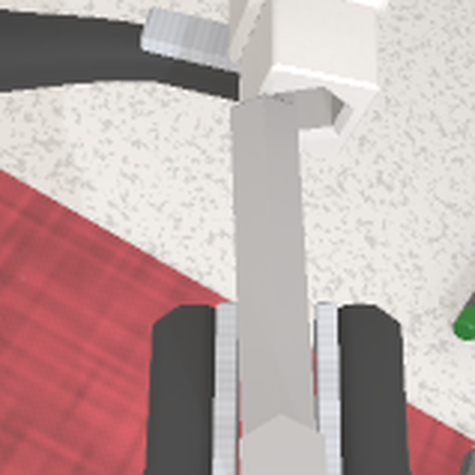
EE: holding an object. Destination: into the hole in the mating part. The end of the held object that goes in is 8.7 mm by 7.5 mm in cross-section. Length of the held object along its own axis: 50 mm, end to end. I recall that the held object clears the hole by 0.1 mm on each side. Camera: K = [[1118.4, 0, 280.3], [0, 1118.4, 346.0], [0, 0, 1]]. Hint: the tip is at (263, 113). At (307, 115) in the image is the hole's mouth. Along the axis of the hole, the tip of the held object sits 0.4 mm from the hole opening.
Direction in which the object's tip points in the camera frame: [-0.05, -0.93, 0.36]
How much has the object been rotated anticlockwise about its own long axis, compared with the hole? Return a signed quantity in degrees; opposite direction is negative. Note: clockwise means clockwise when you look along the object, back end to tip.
18
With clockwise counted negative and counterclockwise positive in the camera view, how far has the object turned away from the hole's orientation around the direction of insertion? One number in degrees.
+18°
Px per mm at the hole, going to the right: 8.6
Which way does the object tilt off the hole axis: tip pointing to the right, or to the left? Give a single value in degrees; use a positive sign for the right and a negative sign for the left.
-2
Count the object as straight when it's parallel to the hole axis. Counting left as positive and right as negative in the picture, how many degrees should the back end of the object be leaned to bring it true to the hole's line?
2°
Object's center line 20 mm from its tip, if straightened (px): (262, 265)
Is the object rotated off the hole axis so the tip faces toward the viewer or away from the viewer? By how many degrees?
4 degrees toward
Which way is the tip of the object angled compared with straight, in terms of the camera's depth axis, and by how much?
Toward the camera, 4°
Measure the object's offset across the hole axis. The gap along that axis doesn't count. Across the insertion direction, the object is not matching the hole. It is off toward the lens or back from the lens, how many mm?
Toward the lens, 1 mm.
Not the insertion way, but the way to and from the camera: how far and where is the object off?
1 mm too close to the camera
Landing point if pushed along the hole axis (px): (263, 110)
